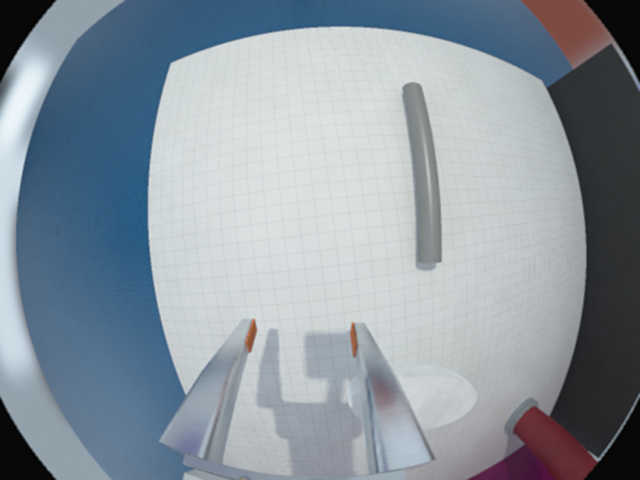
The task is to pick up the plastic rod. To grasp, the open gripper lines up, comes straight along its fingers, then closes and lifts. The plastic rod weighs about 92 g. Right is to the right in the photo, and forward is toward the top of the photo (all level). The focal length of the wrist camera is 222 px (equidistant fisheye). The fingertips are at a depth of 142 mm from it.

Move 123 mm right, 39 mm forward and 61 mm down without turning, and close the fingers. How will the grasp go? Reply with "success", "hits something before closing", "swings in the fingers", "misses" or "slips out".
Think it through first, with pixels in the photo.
Open fingertips: (400, 260) and (454, 260)
Their height above the table: 12 mm
Way in: clear.
The fingers overlap it by 12 mm from their tips.
Width at the pads: 24 mm
Once gripped, the pads press on it head-on.
Weight: about 92 g
Center of mass: (425, 163)
The pads can hold that.
Answer: success

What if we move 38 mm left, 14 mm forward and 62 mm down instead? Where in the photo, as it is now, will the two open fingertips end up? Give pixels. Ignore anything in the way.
(236, 285) and (301, 289)

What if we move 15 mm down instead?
(261, 317) and (347, 320)

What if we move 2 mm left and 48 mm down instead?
(268, 305) and (340, 308)

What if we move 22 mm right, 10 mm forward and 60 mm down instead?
(295, 292) and (364, 293)

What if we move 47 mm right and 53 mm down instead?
(322, 305) and (391, 304)

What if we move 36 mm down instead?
(267, 309) and (344, 312)

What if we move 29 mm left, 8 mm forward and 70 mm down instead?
(246, 290) and (310, 293)

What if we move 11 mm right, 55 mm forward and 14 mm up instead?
(264, 244) and (373, 246)
